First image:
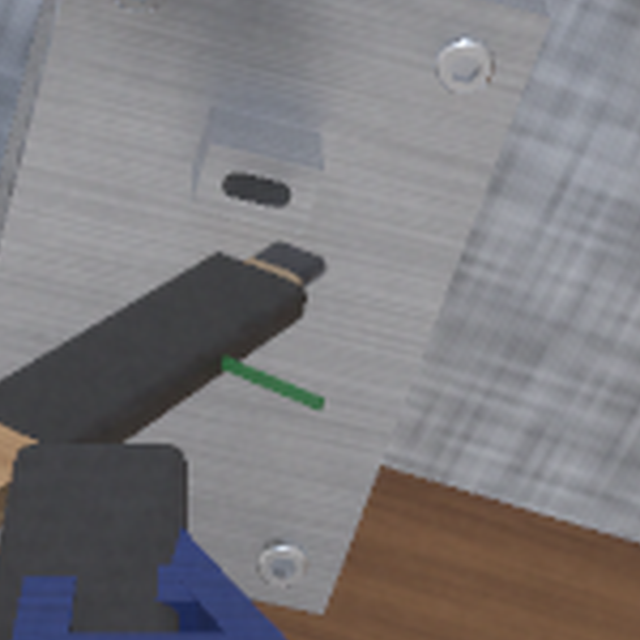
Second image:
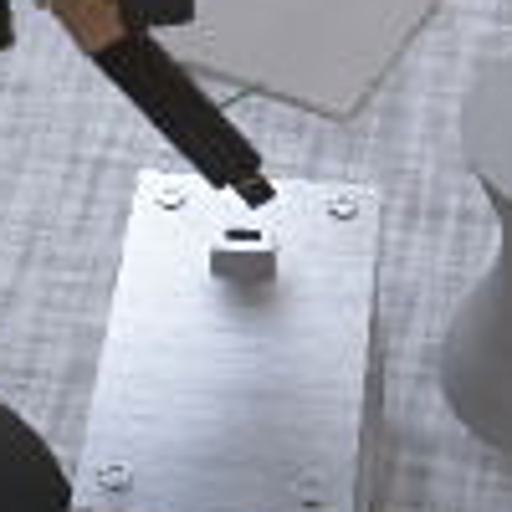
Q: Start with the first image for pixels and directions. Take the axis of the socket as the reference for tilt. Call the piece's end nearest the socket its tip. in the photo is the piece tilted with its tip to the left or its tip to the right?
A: right

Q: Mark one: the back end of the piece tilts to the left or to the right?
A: left

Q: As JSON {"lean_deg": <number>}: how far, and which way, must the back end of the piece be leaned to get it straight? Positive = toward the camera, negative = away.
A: {"lean_deg": -11.1}

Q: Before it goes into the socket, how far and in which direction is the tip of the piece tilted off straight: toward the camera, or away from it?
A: 11.1° away from the camera

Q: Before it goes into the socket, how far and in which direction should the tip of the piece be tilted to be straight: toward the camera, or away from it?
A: 11.1° toward the camera

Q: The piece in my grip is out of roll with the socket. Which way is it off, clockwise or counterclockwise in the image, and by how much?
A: Counterclockwise, by 9.6°.

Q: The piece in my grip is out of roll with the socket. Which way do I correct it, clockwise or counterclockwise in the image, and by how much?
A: Clockwise, by 9.6°.

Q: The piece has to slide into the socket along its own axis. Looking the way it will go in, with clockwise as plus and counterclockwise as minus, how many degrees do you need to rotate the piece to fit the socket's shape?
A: +9.6°

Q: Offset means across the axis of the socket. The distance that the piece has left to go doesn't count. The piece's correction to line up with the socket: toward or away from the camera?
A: Toward

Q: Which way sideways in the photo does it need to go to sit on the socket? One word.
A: left

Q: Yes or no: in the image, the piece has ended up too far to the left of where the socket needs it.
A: No
